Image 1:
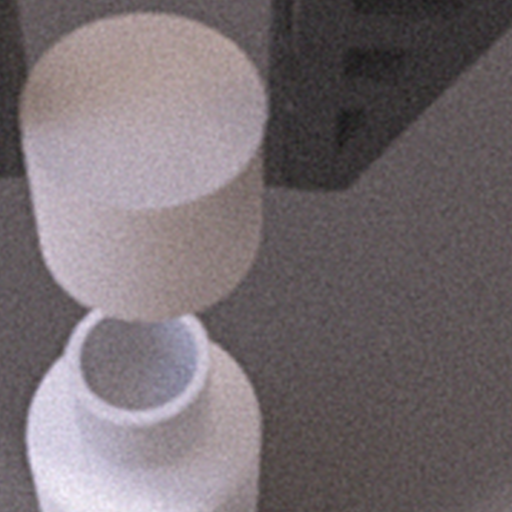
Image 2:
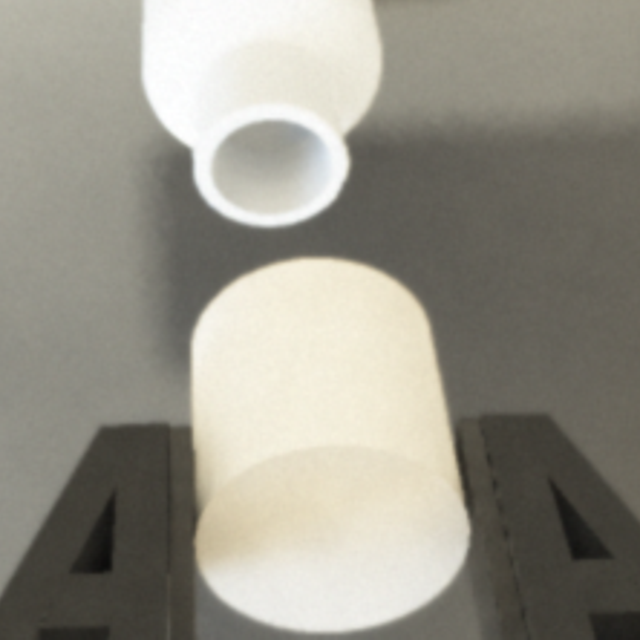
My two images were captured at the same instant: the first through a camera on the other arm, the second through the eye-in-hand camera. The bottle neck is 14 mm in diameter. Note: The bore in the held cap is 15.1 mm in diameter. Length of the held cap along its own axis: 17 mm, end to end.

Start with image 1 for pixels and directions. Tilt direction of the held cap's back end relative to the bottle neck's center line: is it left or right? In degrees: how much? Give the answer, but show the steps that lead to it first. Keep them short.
Leading end at [151, 227]
10 mm back along its center line: [146, 159]
If it were straight, that would be at [146, 159]
The difference has a component of 0.0 px left
At about 12.63 px/mm, that's 0.0 / 12.63 = 0.0 mm
Its back end leans asin(0.0 / 10) = 0° that way
So: 0°
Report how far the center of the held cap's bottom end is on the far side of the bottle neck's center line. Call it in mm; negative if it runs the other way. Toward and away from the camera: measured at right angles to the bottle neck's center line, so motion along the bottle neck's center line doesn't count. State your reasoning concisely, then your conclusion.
Image 1: leading end at [151, 227], bottle neck at [138, 357]
Image 2: leading end at [311, 347], bottle neck at [271, 168]
Let g be the gap along the axis, d the offset away from image 1's camera, and s the offset to the right in image 1
s ≈ 1.9 mm
In image 1 it looks 10.8 mm out along the axis: 0.47 g + 0.88 d - 0.01 s = 10.8
In image 2 it looks 13.7 mm out along the axis: 0.65 g - 0.76 d - 0.04 s = 13.7
Solving: g = 21.9 mm, d = 0.6 mm
So: +0.6
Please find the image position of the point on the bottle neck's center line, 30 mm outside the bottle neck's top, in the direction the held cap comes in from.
[123, 180]
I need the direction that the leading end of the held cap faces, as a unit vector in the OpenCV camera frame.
[-0.03, 0.57, 0.82]
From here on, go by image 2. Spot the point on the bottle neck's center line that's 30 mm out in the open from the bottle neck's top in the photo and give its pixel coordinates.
[295, 442]
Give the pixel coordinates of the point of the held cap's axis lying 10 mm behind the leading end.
[323, 455]
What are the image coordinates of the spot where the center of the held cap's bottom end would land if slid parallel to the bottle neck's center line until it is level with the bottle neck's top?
[291, 160]
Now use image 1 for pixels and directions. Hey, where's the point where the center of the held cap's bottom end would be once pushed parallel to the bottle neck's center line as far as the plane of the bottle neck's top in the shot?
[158, 350]
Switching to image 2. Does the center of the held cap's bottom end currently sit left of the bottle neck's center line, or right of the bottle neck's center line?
Right
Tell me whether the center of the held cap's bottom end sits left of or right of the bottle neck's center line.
Right
